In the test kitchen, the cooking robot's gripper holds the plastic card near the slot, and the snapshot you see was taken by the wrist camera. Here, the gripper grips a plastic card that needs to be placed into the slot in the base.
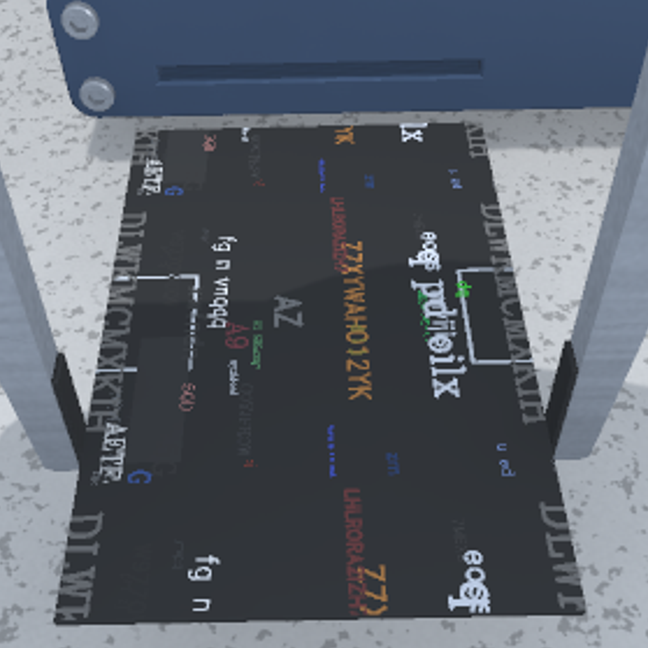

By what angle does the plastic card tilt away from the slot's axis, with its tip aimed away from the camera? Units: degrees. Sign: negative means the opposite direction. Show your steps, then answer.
Tip at (308, 127)
50 mm back along its center line: (314, 360)
If it were straight, that would be at (297, 361)
The difference has a component of 1.5 px nearer to the camera
At about 5.48 px/mm, that's 1.5 / 5.48 = 0.3 mm
Its back end leans asin(0.3 / 50) = 0° that way
=> 0

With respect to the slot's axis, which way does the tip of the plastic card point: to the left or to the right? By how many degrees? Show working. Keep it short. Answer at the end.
Tip at (308, 127)
50 mm back along its center line: (314, 360)
If it were straight, that would be at (297, 361)
The difference has a component of 16.1 px to the right
At about 8.01 px/mm, that's 16.1 / 8.01 = 2.0 mm
Its back end leans asin(2.0 / 50) = 2° that way, so its tip points to the left
=> left, 2 deg

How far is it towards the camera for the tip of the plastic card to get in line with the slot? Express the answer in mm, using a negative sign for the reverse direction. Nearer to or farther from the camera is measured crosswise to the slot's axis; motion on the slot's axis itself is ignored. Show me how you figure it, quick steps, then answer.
Tip at (308, 127), slot at (317, 72)
Gap along the axis ≈ 20.4 mm
Pushed straight in, it lands at (312, 58)
Its miss has a component of 13.9 px nearer to the camera
Scale that way ≈ 5.4 px/mm
Offset = 13.9 / 5.4 = 2.6 mm
=> -2.6

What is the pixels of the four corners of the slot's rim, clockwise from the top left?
(156, 68), (481, 61), (480, 75), (158, 82)

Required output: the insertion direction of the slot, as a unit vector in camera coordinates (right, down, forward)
[0.03, -0.78, 0.62]

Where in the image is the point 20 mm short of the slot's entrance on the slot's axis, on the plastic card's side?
(315, 141)

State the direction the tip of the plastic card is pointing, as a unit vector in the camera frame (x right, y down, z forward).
[-0.01, -0.78, 0.62]
